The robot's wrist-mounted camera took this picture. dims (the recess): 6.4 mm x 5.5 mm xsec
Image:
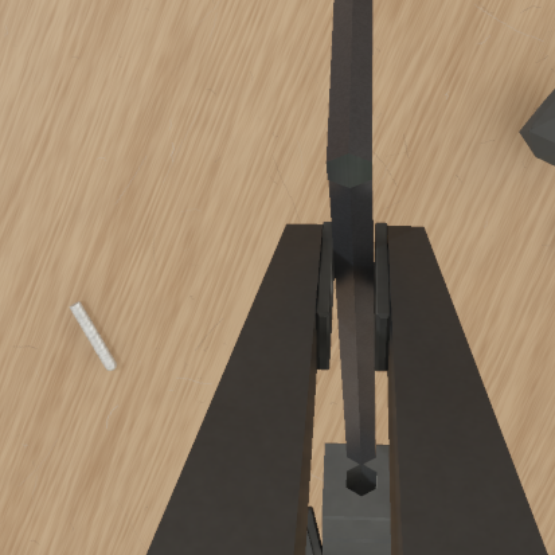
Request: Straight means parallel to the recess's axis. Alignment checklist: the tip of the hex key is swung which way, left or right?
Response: right
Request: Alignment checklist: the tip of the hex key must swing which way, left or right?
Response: left
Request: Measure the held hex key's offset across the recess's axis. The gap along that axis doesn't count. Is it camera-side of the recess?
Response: No.
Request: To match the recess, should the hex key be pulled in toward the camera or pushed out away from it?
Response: Pulled in
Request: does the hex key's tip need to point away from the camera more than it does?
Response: no
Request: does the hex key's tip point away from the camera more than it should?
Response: yes
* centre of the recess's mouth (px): (361, 479)
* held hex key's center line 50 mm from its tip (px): (355, 290)
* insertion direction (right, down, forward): [0.01, 0.68, 0.73]
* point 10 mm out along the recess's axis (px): (362, 453)
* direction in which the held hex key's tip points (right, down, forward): [0.05, 0.64, 0.76]
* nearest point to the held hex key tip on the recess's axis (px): (362, 463)
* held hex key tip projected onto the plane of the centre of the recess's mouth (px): (360, 466)
